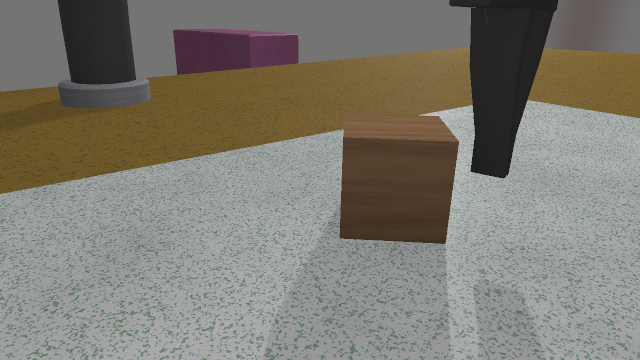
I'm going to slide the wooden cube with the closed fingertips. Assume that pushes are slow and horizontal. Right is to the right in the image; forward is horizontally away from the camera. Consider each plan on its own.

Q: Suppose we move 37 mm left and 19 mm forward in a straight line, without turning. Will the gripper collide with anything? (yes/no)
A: yes

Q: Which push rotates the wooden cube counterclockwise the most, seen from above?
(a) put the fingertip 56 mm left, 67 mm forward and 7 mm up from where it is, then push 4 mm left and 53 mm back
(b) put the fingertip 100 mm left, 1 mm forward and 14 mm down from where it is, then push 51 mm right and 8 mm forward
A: (a)

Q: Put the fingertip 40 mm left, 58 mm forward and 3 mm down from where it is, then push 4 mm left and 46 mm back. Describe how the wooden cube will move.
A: It slides along with almost no turn.

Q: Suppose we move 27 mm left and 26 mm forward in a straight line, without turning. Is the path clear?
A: No
